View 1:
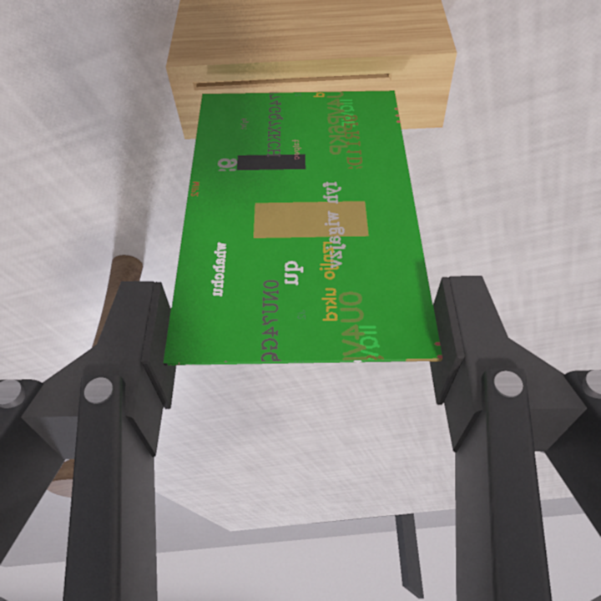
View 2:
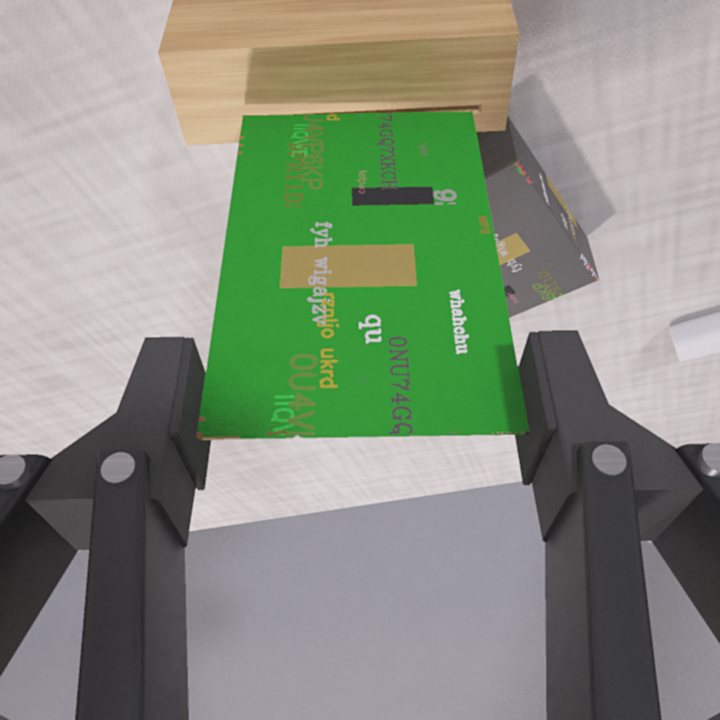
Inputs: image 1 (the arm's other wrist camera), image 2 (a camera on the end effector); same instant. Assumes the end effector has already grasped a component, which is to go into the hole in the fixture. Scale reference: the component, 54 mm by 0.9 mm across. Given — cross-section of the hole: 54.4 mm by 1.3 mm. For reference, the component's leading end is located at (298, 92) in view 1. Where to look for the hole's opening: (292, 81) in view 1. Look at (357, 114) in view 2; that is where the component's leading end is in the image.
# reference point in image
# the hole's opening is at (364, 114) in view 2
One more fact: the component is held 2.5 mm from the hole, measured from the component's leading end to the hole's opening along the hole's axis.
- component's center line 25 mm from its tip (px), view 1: (299, 152)
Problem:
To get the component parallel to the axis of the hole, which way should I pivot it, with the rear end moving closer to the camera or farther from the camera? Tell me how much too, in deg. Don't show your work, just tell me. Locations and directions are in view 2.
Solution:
0 degrees
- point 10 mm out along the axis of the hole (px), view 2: (365, 141)
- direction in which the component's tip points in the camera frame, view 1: [-0.01, -0.82, 0.57]
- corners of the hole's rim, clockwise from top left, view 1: (198, 84), (385, 74), (385, 79), (199, 88)
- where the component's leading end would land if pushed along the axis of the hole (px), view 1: (298, 87)
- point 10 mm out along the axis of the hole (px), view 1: (292, 103)
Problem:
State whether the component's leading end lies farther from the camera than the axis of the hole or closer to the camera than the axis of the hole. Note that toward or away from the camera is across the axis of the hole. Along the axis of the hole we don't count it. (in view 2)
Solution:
closer
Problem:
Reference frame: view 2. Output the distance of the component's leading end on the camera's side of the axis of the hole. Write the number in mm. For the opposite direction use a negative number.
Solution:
+2
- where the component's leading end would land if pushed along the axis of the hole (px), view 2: (357, 107)
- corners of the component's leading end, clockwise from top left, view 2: (248, 114), (466, 110), (466, 114), (249, 117)
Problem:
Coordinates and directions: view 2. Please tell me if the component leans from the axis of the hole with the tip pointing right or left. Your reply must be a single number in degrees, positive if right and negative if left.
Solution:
0
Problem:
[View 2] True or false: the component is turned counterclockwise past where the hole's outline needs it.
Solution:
False
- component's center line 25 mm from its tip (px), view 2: (358, 185)
